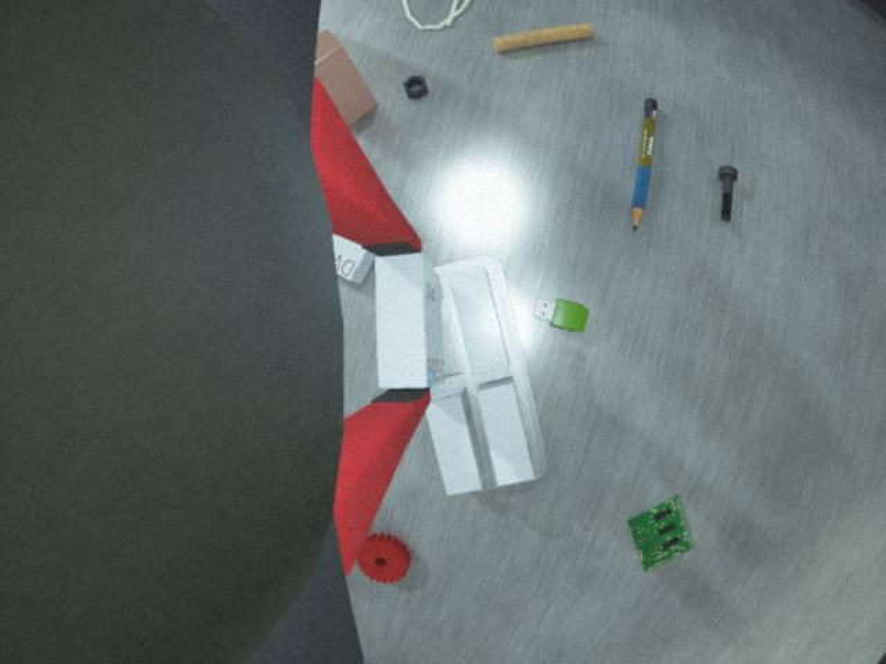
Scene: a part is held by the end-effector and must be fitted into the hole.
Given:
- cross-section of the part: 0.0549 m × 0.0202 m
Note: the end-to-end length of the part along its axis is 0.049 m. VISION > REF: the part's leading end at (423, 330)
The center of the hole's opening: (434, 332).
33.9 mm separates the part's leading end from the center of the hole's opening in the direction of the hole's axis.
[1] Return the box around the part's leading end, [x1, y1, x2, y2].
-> [404, 278, 444, 382]
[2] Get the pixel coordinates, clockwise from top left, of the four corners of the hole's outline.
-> (407, 292), (441, 283), (462, 373), (429, 381)
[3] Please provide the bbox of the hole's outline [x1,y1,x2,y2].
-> [407, 283, 462, 381]
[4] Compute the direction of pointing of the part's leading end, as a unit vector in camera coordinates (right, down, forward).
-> [0.15, 0.08, 0.99]
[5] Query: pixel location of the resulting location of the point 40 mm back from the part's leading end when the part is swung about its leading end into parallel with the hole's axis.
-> (404, 330)
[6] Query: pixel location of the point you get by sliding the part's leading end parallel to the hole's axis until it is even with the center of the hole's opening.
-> (434, 330)
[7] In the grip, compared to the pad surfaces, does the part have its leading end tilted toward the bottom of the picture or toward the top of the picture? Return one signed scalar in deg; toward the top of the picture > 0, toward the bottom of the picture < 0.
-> -7
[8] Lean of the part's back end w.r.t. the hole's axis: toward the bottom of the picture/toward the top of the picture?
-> Up
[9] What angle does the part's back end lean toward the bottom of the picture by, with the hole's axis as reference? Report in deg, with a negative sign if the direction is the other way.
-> -5
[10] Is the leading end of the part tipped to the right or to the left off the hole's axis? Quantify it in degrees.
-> 0°
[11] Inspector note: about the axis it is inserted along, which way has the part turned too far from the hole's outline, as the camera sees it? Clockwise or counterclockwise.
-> clockwise
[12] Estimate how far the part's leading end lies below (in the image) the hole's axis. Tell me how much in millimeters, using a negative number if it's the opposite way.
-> -1.4
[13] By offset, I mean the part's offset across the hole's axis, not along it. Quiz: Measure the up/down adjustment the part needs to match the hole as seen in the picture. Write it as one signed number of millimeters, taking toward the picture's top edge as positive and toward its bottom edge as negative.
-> -1.4 mm
